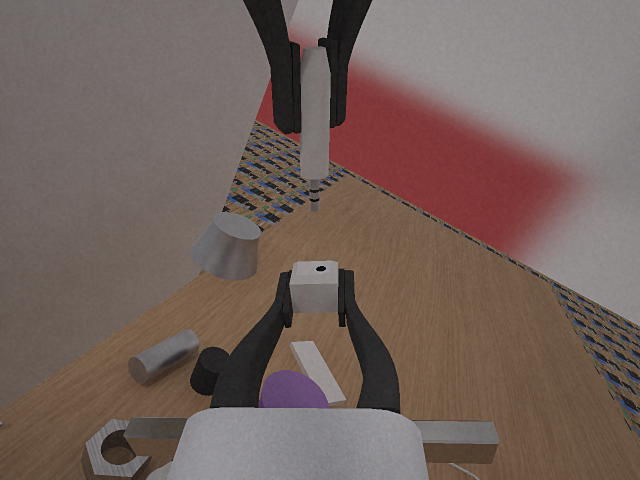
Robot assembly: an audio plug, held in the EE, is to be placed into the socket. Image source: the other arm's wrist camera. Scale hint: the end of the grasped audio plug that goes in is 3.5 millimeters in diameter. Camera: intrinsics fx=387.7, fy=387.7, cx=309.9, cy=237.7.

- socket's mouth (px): (321, 268)
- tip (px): (314, 209)
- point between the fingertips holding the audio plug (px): (309, 127)
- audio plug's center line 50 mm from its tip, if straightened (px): (300, 54)
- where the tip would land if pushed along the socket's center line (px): (319, 266)
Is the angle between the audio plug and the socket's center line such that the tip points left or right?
left
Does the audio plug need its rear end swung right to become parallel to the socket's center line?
no
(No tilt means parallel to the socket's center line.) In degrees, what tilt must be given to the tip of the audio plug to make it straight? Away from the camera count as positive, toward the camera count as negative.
-5.1°
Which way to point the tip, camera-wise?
Toward the camera.
